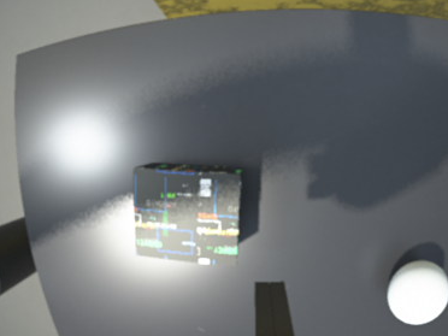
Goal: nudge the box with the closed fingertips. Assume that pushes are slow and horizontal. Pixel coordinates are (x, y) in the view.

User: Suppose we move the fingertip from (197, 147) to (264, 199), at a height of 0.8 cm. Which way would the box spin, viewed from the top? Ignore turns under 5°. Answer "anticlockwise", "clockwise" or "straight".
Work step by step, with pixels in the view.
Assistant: In the view, it goes mostly right.
The center of mass is at (190, 210). Projected to the push's height, it's at (193, 206).
The push's line passes above the center of mass.
Pushing right, above the center of mass, turns it clockwise.
Answer: clockwise
